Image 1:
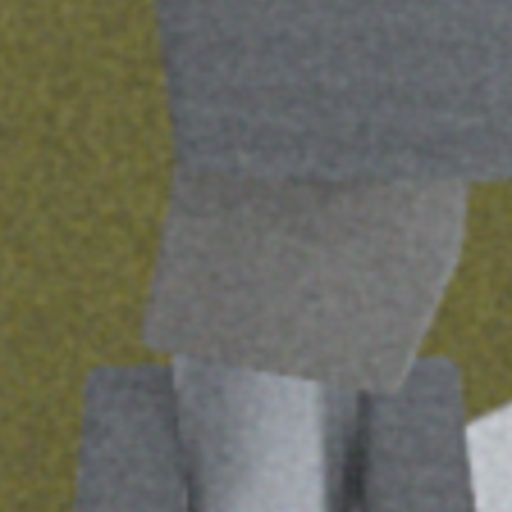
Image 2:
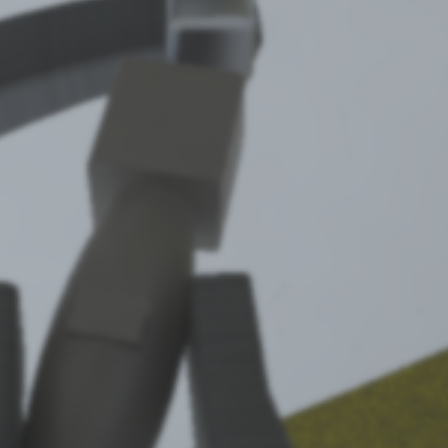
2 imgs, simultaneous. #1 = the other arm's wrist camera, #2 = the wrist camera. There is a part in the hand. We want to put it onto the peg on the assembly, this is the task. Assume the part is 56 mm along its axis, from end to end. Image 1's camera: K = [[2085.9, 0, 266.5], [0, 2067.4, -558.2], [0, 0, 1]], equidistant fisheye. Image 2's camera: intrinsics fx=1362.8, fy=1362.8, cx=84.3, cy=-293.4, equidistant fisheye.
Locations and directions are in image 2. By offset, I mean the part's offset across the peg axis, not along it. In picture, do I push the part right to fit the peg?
Yes
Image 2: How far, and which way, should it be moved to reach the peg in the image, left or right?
3.7 mm right
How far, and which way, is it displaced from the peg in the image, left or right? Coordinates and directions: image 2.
3.7 mm left
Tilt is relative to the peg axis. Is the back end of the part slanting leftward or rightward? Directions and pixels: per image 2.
It slants leftward.
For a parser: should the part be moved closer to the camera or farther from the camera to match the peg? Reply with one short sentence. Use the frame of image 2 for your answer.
It should be moved closer to the camera.
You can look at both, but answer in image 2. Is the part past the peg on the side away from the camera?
Yes
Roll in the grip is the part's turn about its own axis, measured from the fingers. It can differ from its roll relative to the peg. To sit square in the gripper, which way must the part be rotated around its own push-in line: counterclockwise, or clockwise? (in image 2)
It must be rotated clockwise, by 2 degrees.
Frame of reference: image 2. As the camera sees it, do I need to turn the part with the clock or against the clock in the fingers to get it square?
with
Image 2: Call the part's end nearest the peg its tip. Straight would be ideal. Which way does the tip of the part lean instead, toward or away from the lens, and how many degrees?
Toward the lens, 11°
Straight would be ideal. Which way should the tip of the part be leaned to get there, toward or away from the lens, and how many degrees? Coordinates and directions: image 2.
Away from the lens, 11°
